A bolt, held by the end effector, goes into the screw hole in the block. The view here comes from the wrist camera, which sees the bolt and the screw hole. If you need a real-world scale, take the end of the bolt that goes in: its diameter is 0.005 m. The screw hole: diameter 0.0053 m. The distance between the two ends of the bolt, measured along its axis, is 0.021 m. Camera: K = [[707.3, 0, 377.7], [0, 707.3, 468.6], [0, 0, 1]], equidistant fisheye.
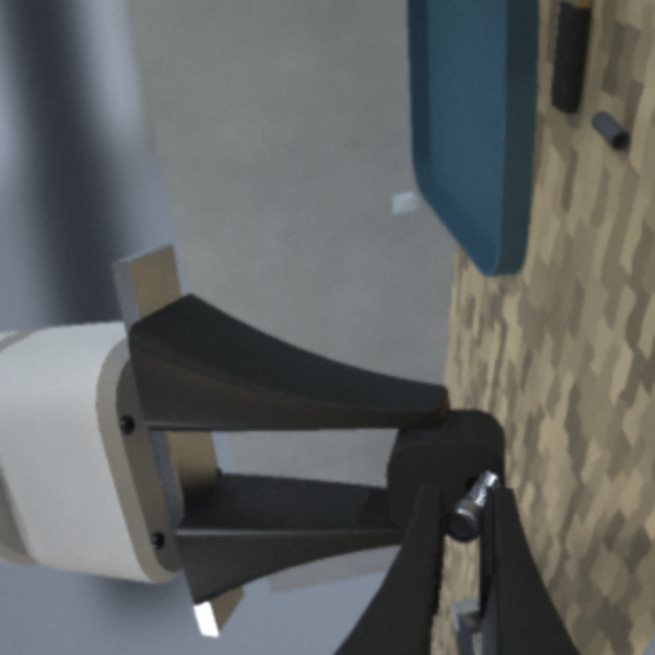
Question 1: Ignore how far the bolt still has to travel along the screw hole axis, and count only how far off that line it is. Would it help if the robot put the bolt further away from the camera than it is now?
Yes
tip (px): (489, 482)
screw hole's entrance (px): (476, 486)
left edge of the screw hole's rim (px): (464, 485)
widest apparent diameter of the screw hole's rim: 24 px
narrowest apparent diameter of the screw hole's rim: 20 px
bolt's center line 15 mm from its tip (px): (469, 514)
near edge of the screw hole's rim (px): (476, 476)
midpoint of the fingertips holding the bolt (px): (464, 507)
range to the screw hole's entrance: 15.9 cm
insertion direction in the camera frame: [0.16, -0.47, 0.87]
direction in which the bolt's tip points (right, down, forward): [0.40, -0.42, 0.81]
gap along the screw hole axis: 1 mm
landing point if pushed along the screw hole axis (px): (489, 478)
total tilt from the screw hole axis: 15°
